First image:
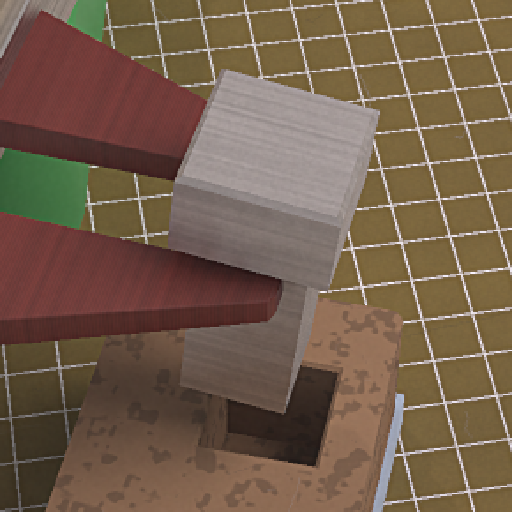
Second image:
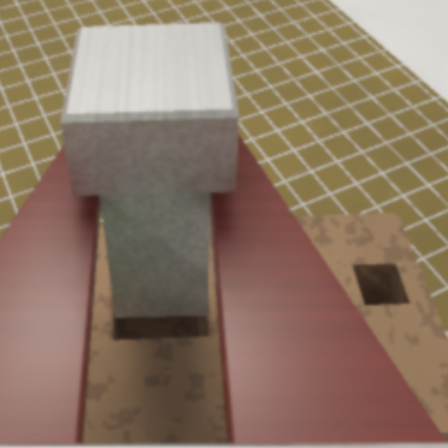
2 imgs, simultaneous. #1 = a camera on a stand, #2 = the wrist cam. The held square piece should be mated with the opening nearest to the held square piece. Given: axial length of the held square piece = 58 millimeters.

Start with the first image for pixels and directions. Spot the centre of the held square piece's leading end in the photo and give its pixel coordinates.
(246, 359)
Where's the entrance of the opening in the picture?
(269, 406)
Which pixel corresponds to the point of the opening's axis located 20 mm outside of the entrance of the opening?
(269, 341)
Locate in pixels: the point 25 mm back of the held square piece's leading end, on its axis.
(259, 271)
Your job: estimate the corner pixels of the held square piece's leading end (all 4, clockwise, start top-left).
(209, 305), (310, 333), (283, 414), (179, 385)
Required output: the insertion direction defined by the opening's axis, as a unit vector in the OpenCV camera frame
[-0.04, 0.64, 0.77]
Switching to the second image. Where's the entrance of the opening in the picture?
(158, 292)
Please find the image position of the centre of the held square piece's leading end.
(161, 277)
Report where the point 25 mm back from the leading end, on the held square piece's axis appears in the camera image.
(157, 199)
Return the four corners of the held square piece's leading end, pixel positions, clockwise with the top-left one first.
(119, 243), (202, 241), (208, 315), (114, 317)
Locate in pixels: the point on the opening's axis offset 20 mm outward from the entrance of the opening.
(159, 245)
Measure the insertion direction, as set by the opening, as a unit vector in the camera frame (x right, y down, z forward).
[0.00, 0.75, 0.67]
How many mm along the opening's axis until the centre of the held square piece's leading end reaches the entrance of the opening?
13.8 mm
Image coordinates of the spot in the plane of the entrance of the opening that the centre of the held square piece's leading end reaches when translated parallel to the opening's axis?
(160, 309)
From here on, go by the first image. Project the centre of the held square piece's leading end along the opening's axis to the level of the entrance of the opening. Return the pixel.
(246, 403)
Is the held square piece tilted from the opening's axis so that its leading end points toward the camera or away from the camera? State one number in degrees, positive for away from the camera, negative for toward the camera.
-0.7
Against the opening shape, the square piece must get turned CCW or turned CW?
CCW
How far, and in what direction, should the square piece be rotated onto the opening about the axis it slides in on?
2.6 degrees counterclockwise
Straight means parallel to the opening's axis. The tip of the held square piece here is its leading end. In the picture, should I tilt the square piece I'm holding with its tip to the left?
No
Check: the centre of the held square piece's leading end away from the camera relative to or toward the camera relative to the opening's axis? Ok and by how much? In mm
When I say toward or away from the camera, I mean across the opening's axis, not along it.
Away, 0.8 mm
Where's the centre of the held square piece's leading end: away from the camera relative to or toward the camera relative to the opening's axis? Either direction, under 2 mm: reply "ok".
ok
